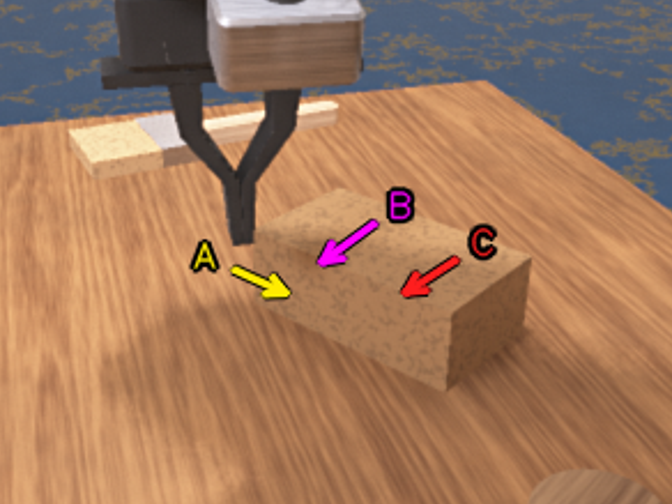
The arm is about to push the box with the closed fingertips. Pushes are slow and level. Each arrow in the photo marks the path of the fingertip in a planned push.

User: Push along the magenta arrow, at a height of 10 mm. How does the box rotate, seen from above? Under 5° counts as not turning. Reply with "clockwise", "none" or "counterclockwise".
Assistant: counterclockwise
